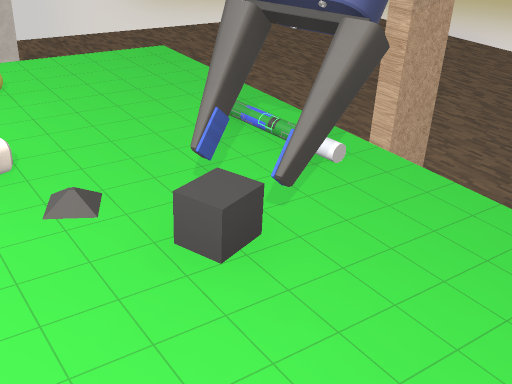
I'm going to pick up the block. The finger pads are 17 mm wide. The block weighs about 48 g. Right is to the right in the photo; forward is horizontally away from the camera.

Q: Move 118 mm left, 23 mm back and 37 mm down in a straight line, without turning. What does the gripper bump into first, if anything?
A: The block
